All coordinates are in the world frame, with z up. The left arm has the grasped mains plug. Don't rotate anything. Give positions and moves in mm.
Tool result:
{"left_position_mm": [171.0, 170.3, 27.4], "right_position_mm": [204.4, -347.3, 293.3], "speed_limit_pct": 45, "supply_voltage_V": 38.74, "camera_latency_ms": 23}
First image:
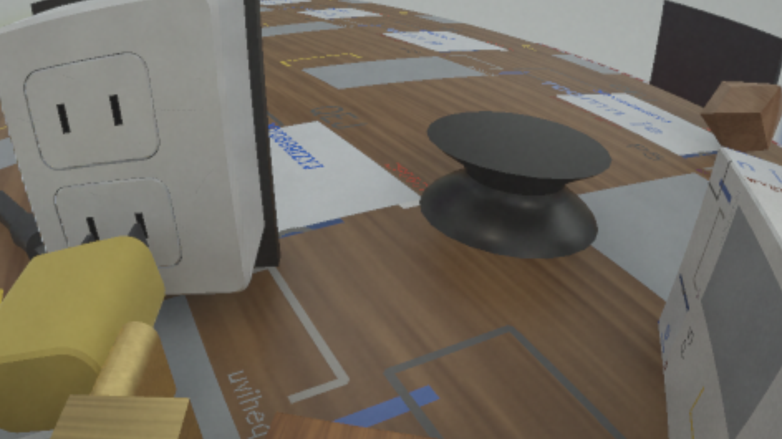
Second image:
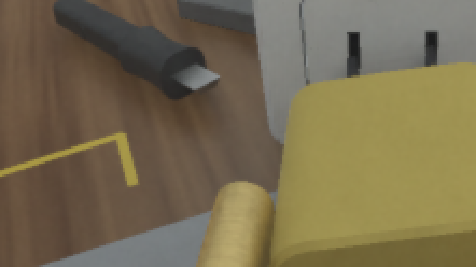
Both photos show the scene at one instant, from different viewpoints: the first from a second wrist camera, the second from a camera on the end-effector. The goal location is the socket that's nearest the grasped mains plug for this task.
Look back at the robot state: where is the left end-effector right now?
[171.0, 170.3, 27.4]

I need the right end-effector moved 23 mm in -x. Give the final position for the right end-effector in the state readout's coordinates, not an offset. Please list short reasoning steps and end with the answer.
Now at [204.4, -347.3, 293.3]
Move by [-23.0, 0.0, 0.0]
x: 204.4 - 23.0 = 181.4
y: -347.3 + 0.0 = -347.3
z: 293.3 + 0.0 = 293.3
Answer: [181.4, -347.3, 293.3]
